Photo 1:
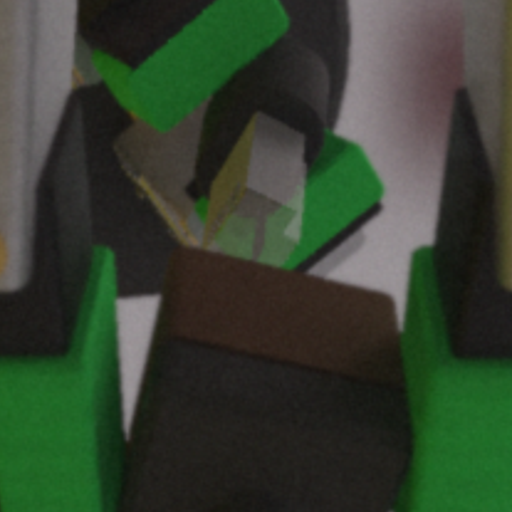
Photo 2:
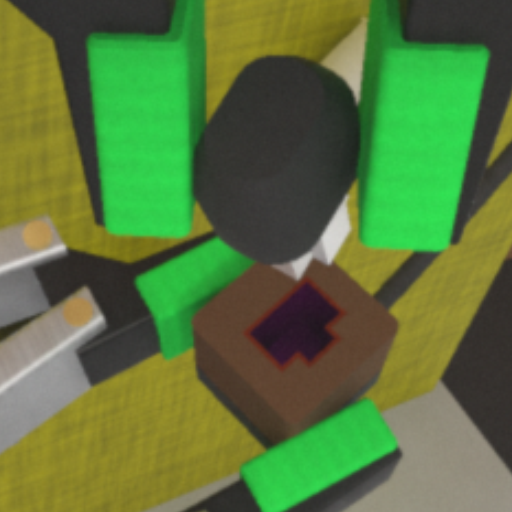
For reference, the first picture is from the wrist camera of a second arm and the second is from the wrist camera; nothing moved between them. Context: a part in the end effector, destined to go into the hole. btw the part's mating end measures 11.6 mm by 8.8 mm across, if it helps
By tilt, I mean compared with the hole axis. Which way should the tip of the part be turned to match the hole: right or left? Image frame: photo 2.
Left

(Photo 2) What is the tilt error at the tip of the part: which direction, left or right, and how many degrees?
Right, 8°

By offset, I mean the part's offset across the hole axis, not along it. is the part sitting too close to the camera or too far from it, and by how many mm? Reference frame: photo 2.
too far from the camera, 1 mm

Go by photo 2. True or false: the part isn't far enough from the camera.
False
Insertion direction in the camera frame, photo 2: [0.05, 0.42, 0.91]
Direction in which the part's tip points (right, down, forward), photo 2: [0.21, 0.26, 0.94]
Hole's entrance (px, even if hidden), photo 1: [255, 371]

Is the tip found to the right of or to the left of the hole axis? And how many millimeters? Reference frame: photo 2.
Left, 1 mm

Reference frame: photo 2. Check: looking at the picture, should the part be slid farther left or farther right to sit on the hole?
Farther right
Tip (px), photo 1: [247, 238]
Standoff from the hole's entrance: 29 mm
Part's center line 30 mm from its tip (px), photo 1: [267, 89]
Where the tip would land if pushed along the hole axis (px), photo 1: [241, 368]
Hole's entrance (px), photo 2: [294, 323]

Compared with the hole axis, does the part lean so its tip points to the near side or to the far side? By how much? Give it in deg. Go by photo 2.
Far side, 11°
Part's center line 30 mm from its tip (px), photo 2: [267, 128]
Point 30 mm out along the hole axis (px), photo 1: [259, 235]
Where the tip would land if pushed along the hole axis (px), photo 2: [287, 316]

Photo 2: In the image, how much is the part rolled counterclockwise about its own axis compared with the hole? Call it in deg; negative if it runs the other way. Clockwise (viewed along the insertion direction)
+14
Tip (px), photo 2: [299, 226]
